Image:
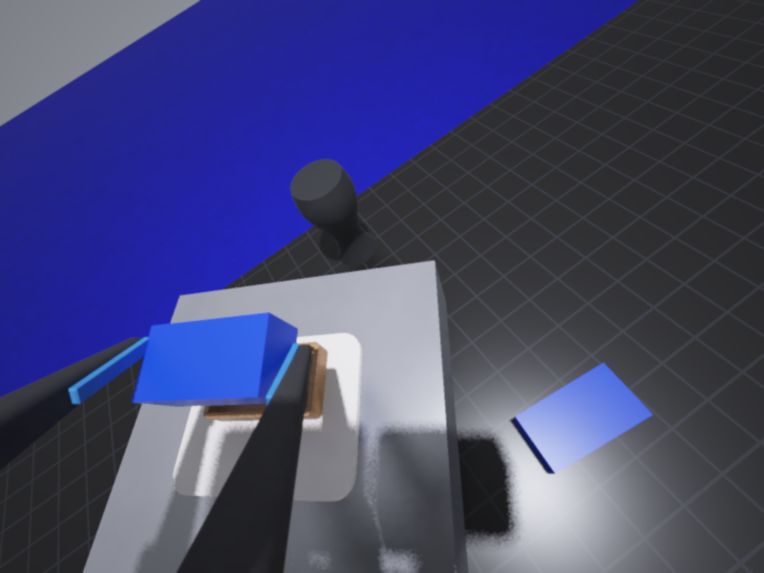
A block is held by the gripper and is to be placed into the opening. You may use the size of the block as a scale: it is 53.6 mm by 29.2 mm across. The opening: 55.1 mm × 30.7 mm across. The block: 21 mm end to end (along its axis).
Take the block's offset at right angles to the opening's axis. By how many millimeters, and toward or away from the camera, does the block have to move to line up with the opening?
10 mm away from the camera.
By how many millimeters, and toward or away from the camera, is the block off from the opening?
10 mm toward the camera.
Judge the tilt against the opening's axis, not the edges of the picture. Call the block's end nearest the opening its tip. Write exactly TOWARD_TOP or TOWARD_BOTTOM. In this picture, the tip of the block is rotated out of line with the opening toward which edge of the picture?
TOWARD_TOP
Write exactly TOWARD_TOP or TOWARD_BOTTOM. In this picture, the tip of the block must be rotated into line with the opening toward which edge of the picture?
TOWARD_BOTTOM
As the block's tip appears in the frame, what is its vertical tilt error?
Tip tilted up
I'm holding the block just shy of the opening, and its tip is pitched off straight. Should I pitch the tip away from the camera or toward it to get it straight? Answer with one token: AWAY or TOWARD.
TOWARD
